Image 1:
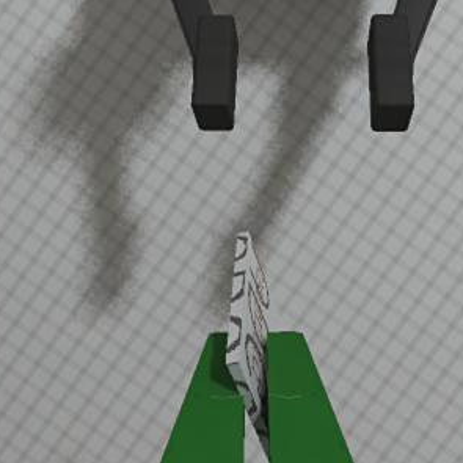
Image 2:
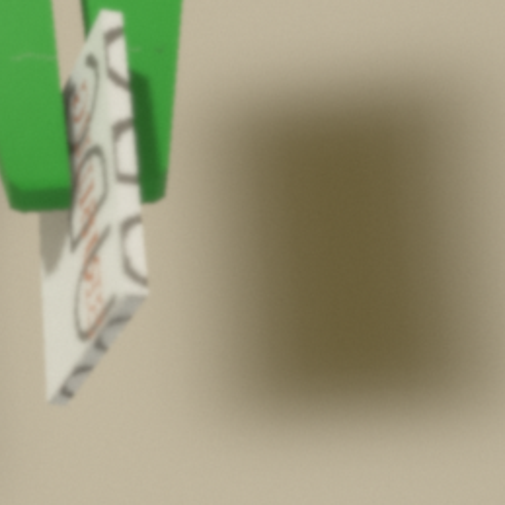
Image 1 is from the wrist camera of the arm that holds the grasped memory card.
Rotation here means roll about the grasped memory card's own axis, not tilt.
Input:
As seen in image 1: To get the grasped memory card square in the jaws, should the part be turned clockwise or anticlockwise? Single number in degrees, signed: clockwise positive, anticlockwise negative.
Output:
17
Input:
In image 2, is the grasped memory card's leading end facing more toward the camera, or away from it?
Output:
Toward
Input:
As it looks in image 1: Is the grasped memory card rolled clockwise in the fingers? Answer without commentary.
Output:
No
